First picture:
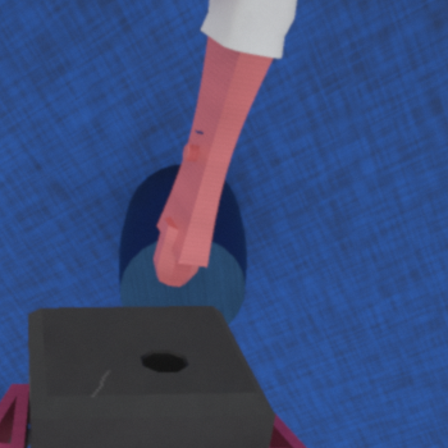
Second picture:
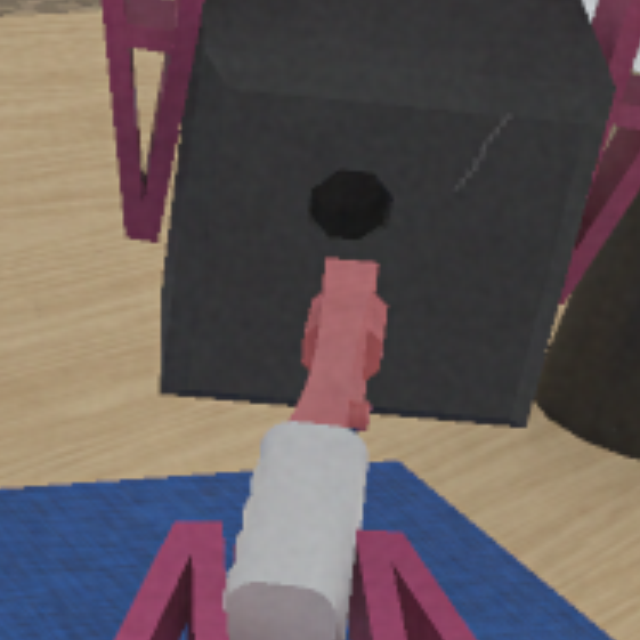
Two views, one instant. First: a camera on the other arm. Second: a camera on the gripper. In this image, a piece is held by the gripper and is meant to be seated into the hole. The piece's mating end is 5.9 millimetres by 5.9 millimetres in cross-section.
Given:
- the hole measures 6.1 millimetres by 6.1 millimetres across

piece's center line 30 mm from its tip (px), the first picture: [237, 51]

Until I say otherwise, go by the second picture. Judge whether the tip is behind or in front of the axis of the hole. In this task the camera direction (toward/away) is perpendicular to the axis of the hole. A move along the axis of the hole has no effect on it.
behind
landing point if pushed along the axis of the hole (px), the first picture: [163, 353]
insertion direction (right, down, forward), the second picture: [0.02, -0.63, 0.78]
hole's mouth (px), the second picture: [349, 208]
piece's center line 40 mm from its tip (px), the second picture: [293, 584]

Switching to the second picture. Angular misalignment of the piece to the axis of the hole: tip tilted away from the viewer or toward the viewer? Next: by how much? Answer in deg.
away, 6°

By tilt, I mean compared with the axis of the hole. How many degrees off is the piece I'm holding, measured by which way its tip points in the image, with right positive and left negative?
8°

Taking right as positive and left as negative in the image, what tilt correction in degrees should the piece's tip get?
-8°
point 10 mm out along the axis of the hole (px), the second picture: [357, 268]
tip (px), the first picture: [171, 279]
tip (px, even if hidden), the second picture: [351, 304]

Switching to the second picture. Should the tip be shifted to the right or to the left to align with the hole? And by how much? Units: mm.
right, 0.9 mm

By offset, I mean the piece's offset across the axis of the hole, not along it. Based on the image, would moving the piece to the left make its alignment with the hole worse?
Yes
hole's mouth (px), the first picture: [164, 361]
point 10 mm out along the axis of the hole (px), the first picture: [170, 298]
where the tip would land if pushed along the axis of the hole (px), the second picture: [342, 231]

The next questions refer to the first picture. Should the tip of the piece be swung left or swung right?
It should be swung right.

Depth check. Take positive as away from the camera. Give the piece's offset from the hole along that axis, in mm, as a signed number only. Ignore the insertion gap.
+2.2

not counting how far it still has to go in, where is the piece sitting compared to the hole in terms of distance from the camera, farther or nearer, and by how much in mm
farther, 2.2 mm
